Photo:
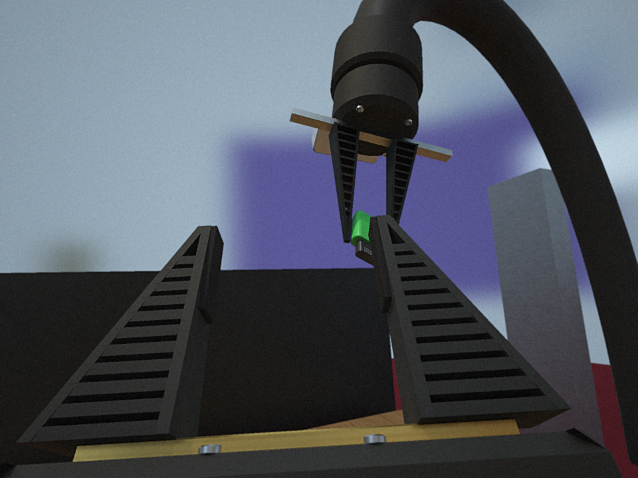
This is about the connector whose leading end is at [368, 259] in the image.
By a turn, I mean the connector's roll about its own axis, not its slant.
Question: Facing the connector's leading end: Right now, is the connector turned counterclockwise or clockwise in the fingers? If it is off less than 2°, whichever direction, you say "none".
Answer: Clockwise
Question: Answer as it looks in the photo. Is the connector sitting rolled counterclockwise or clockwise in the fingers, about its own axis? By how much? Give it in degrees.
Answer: Clockwise, 17°
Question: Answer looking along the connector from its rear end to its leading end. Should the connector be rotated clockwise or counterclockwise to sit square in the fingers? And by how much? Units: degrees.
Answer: Clockwise, 17°
